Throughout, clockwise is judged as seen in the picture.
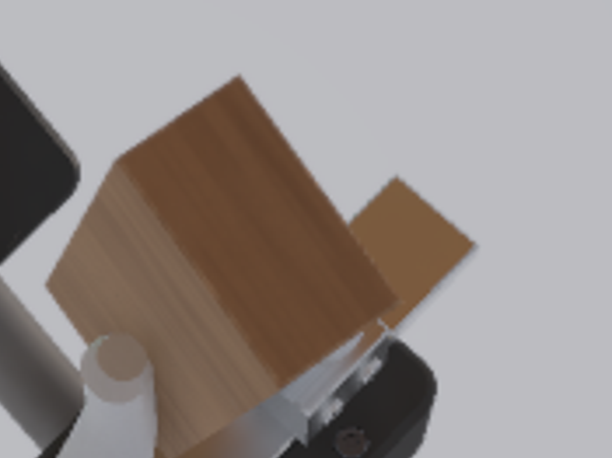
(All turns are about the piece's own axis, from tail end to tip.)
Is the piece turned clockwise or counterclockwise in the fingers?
clockwise

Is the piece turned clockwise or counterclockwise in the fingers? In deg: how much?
clockwise, 10.3 degrees
